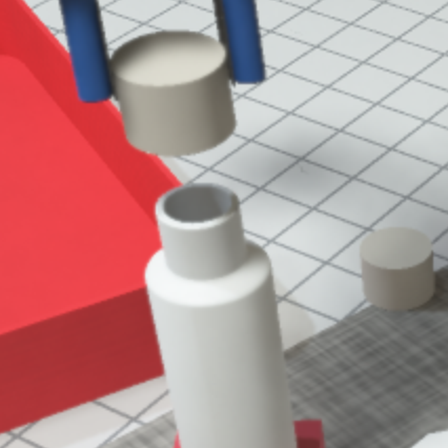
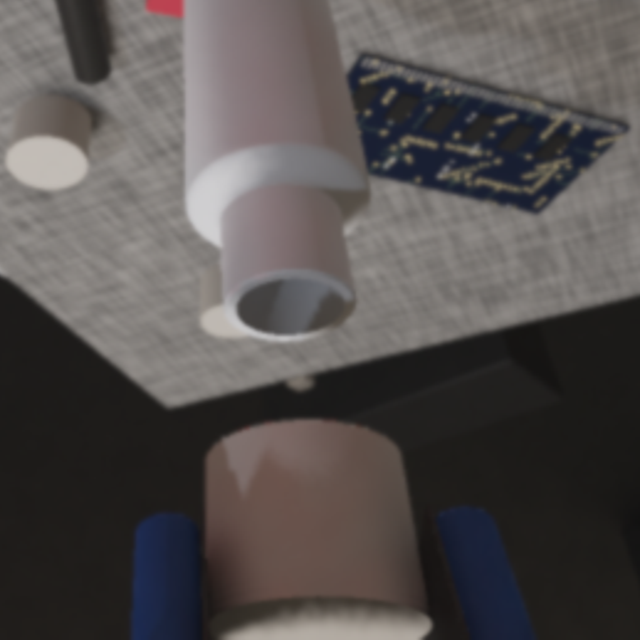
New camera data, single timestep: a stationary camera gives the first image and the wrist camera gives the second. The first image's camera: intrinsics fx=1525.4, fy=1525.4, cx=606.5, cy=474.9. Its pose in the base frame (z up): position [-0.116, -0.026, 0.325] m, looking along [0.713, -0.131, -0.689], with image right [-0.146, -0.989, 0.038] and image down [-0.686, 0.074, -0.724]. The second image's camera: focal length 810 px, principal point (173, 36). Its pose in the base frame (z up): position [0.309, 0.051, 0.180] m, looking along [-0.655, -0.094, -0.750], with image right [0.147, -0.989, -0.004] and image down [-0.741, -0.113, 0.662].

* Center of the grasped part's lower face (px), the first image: (181, 127)
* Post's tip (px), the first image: (197, 204)
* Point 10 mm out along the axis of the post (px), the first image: (191, 168)
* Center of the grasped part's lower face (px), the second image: (302, 461)
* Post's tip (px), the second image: (290, 308)
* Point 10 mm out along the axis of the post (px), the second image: (297, 374)
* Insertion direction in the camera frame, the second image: [0.00, -0.66, 0.75]
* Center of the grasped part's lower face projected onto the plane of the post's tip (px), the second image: (285, 310)
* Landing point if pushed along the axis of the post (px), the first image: (195, 206)
